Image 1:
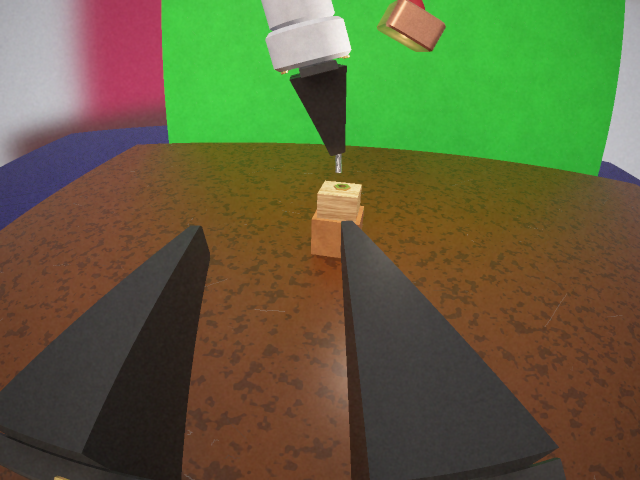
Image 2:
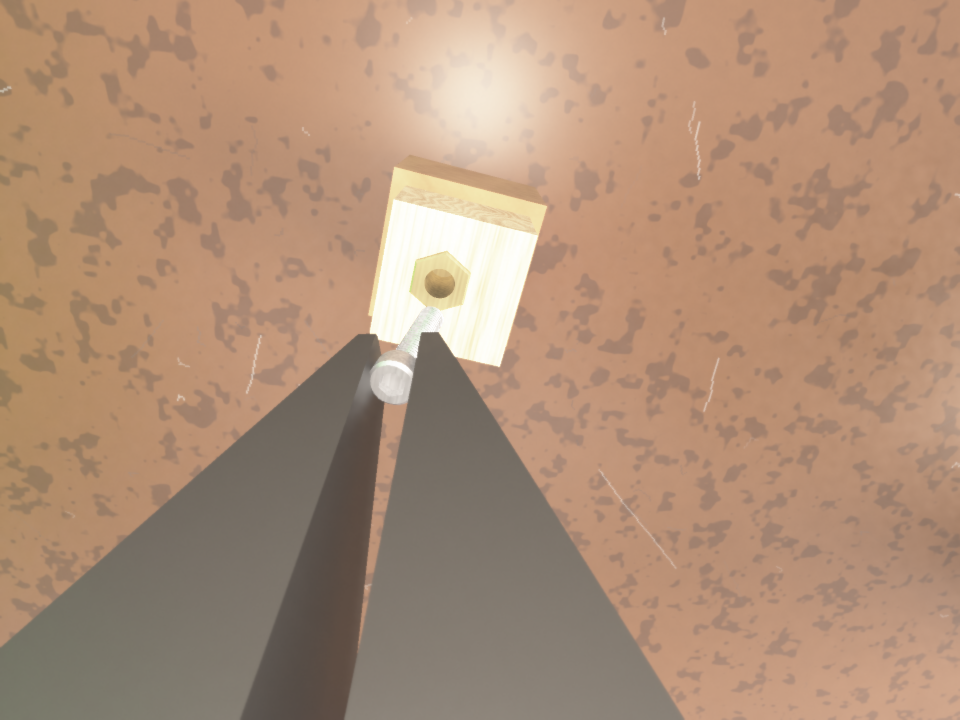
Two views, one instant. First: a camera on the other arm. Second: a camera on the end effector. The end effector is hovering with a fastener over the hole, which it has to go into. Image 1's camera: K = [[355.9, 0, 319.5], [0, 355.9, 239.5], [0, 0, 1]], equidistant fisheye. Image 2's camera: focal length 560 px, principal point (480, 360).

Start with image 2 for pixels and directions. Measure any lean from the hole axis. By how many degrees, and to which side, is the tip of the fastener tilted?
8° to the right

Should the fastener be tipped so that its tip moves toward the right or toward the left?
Its tip should move toward the left.

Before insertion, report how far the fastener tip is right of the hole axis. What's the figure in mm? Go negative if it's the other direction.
0

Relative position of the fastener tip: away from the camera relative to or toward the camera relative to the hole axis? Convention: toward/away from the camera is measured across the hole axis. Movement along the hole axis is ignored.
Away

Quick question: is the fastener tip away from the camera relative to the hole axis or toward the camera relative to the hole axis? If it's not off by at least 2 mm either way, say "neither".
Away

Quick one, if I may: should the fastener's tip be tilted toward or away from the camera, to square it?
Away

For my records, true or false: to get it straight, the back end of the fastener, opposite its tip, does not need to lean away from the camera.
True
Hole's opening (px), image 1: (342, 186)
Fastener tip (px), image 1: (338, 172)
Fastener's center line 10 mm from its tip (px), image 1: (338, 159)
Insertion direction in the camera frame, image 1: [-0.03, 0.87, 0.49]
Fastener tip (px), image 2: (431, 317)
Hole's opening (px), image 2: (439, 283)
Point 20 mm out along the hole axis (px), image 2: (432, 317)
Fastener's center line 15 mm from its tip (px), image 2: (411, 351)
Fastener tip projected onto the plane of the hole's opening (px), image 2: (435, 299)
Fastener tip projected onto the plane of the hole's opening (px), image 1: (337, 185)
